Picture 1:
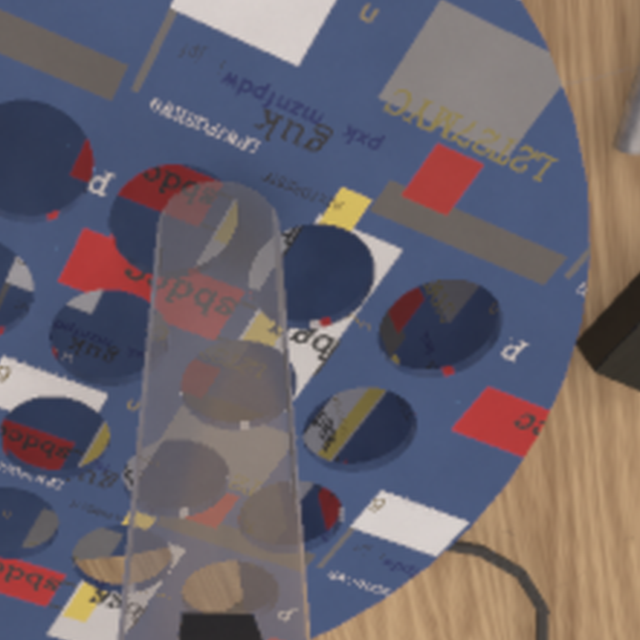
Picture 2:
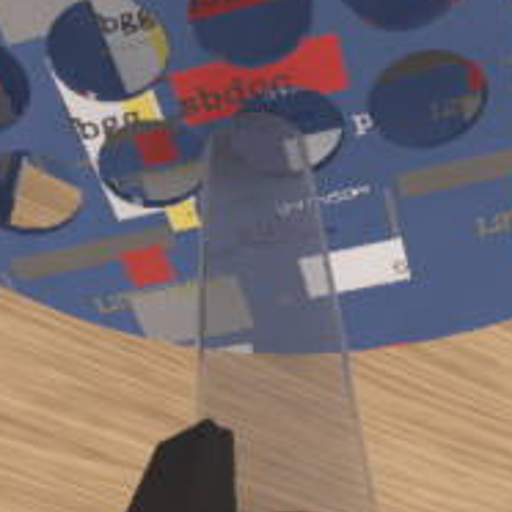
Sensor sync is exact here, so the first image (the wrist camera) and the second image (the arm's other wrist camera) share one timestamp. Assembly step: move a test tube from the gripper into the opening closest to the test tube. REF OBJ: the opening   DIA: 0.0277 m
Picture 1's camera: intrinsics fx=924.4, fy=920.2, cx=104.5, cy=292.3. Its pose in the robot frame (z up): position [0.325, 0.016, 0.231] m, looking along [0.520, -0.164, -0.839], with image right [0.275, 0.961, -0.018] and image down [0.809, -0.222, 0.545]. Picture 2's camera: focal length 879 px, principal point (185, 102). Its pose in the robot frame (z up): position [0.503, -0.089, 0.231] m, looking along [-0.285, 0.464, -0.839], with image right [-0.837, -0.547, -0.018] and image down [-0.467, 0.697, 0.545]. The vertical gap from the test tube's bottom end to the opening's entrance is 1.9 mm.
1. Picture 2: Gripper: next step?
Swing the test tube's rear end 9° further from the camera, pivoting on its leading end. Shift the test tube 8.0 mm to the right and 4.8 mm nearer to the camera. Then guide it straight in.
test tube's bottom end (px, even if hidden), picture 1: (218, 229)
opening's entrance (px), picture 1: (174, 223)
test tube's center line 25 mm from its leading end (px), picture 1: (217, 306)
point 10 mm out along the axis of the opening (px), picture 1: (176, 246)
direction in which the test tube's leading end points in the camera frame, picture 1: [0.10, -0.64, 0.76]
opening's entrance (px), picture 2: (286, 133)
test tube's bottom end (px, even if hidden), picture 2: (255, 157)
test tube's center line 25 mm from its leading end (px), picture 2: (259, 211)
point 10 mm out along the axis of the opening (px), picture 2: (289, 158)
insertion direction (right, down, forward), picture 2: [0.02, -0.54, 0.84]
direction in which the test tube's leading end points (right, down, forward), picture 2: [0.04, -0.41, 0.91]
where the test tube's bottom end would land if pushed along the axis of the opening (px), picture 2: (255, 153)
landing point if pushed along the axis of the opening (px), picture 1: (217, 224)
